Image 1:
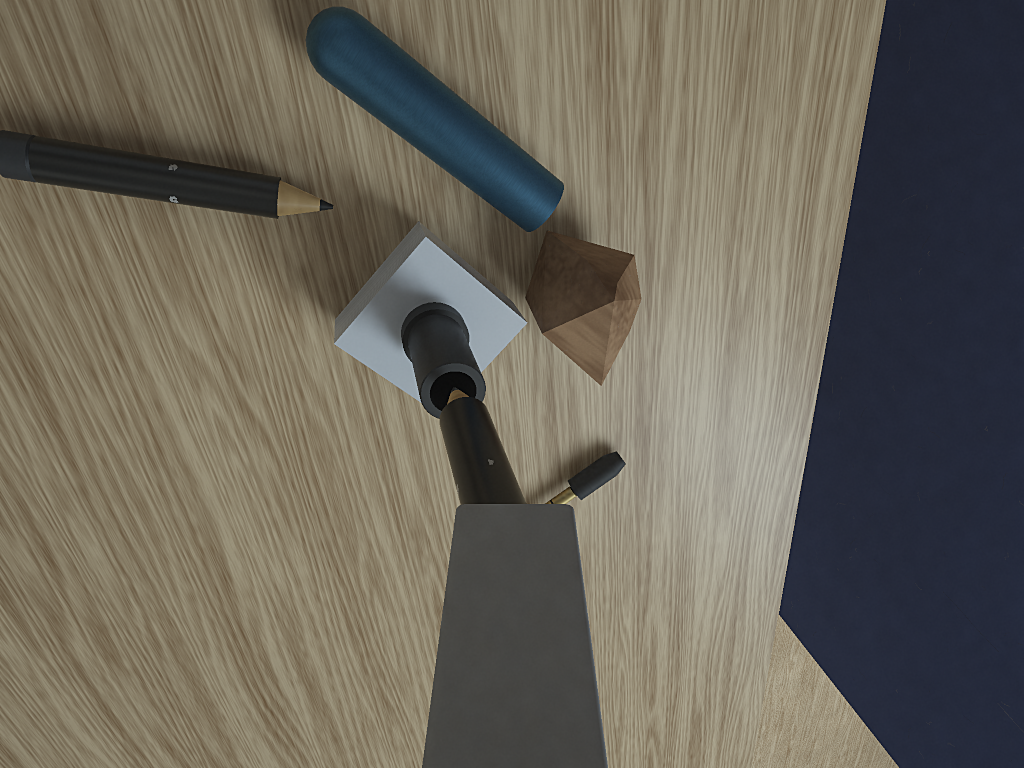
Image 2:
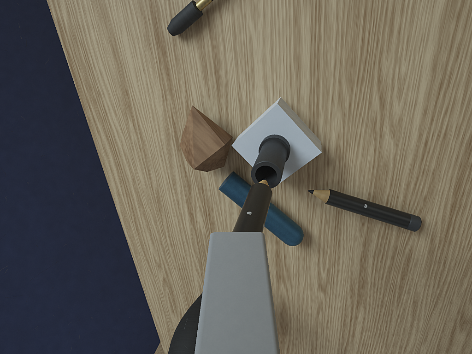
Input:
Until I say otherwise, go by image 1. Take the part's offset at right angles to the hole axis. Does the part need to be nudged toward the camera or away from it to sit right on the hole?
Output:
Away from it
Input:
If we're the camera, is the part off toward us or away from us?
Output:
toward us
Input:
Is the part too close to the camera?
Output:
Yes.
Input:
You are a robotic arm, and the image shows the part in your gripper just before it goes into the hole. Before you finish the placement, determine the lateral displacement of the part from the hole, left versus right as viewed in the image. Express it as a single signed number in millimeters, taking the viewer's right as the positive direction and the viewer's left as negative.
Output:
+0.6 mm
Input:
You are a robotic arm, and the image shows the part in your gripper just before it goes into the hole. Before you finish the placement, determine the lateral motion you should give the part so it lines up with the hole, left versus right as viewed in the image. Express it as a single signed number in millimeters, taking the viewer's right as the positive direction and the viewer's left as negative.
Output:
-0.6 mm
